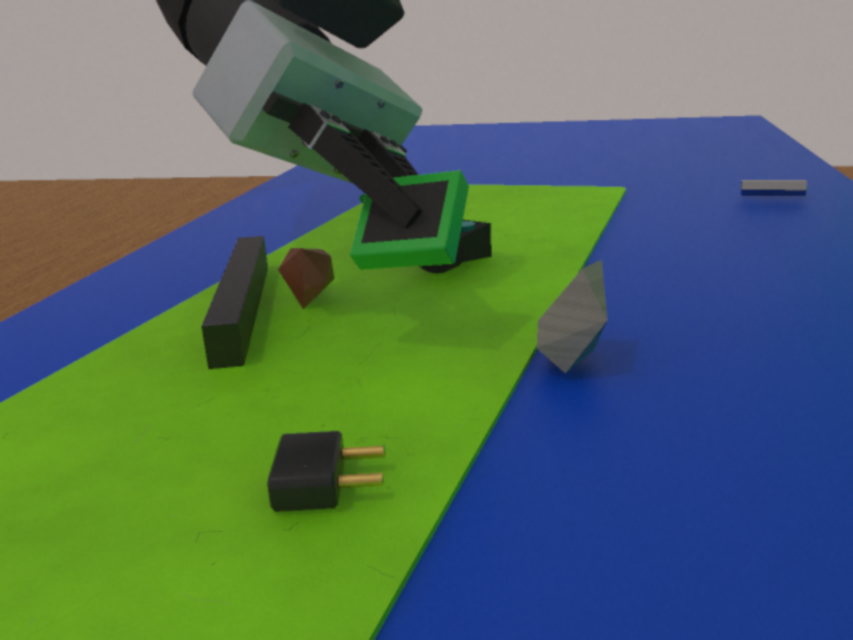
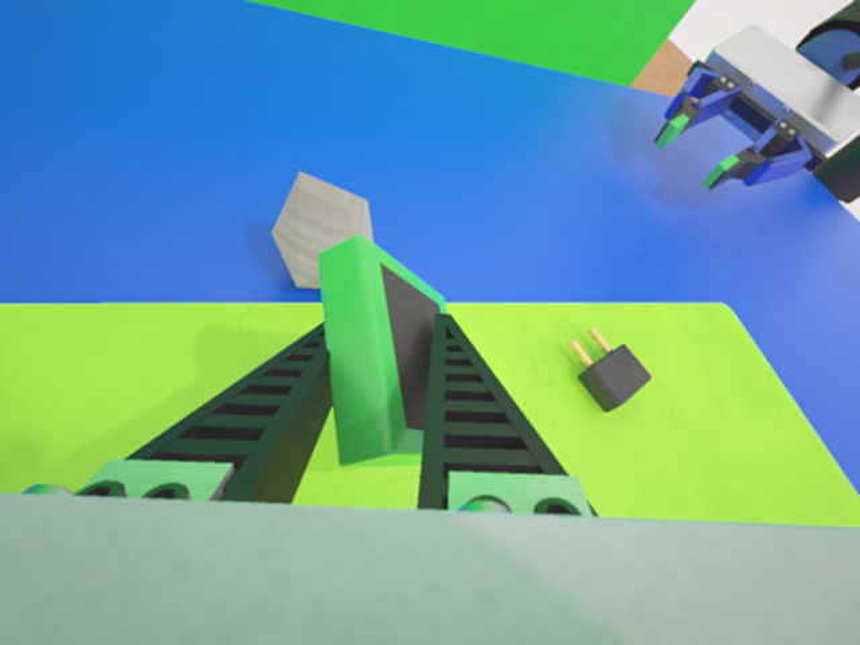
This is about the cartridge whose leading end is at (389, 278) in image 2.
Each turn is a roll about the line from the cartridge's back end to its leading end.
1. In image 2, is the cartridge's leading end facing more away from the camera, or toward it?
away
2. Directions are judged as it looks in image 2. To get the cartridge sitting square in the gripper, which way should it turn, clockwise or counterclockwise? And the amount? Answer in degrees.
clockwise, 25.0°
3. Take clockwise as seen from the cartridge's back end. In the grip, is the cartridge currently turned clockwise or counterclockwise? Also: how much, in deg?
counterclockwise, 25.0°
